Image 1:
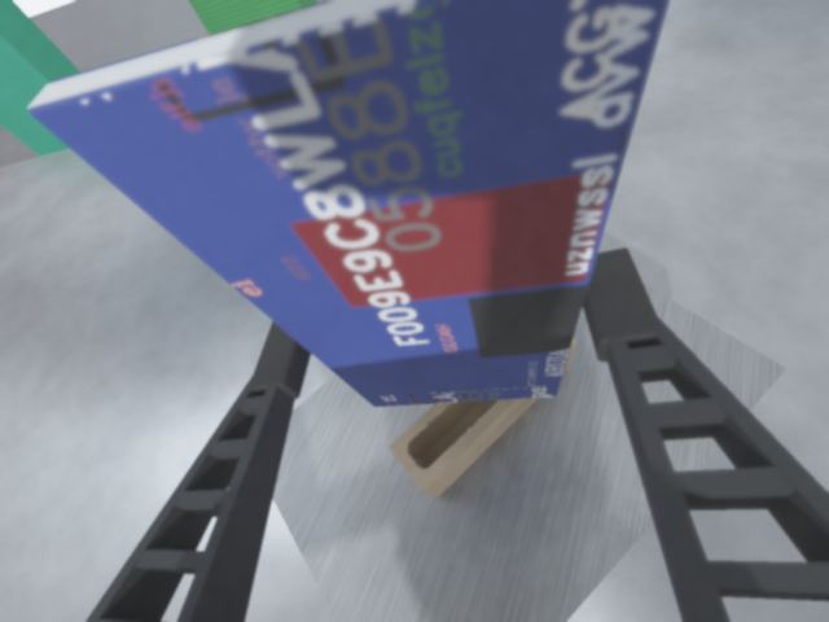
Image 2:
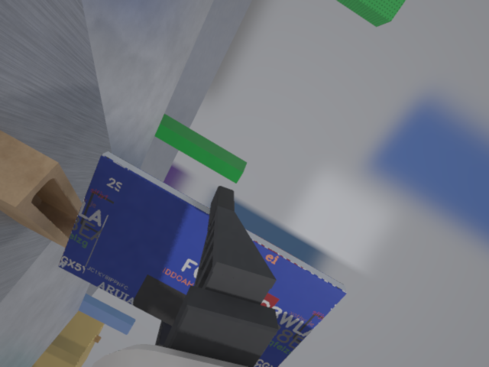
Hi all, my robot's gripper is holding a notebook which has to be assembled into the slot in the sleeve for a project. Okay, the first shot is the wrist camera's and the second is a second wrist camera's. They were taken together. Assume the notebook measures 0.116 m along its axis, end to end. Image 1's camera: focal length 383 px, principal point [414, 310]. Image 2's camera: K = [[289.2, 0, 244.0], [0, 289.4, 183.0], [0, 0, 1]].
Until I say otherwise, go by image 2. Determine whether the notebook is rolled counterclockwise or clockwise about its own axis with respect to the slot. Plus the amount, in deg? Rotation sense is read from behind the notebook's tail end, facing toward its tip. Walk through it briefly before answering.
Across its tip, its midline runs from [62, 263] to [105, 152]
Matched to the slot, that would run from [92, 230] to [64, 185]
So it's rolled about 40° clockwise
Answer: Clockwise, 40°
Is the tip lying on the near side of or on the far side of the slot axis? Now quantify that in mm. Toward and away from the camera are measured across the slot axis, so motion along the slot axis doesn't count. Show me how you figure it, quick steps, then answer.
Image 2: tip at [81, 212], slot at [64, 215]
Image 1: tip at [460, 393], slot at [483, 393]
Let g be the gap along the axis, d the offset away from image 2's camera, and s the offset downward in image 2
s ≈ -4.4 mm
In image 2 it looks 4.7 mm out along the axis: 0.94 g + 0.33 d + 0.01 s = 4.7
In image 1 it looks -7.9 mm across the axis (right is positive): 0.77 d + 0.64 s = -7.9
Solving: g = 7.4 mm, d = -6.6 mm
Answer: Near side, 6.6 mm
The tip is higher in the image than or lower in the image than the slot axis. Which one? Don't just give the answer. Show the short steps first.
Tip at [81, 212], slot at [64, 215]
Gap along the axis ≈ 7.4 mm
Pushed straight in, it lands at [66, 204]
Its miss has a component of 10.8 px toward the top of the picture
Scale that way ≈ 2.43 px/mm
Offset = 10.8 / 2.43 = 4.4 mm
Answer: Higher
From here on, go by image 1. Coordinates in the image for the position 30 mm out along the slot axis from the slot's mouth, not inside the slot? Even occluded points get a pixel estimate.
[476, 362]
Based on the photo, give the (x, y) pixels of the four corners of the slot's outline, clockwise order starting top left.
[403, 447], [536, 323], [559, 340], [423, 472]
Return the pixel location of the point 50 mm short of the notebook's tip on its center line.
[433, 330]
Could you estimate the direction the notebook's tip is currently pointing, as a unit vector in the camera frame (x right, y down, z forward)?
[0.23, 0.48, 0.85]
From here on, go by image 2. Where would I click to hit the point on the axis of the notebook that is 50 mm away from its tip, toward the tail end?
[181, 267]
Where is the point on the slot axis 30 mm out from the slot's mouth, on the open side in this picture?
[123, 247]
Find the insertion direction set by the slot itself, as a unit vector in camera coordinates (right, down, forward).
[-0.86, -0.50, -0.09]
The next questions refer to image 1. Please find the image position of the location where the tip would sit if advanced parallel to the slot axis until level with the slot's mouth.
[462, 399]
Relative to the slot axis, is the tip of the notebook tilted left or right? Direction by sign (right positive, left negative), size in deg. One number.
0
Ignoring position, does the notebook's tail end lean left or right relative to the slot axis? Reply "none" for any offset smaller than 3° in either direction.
none
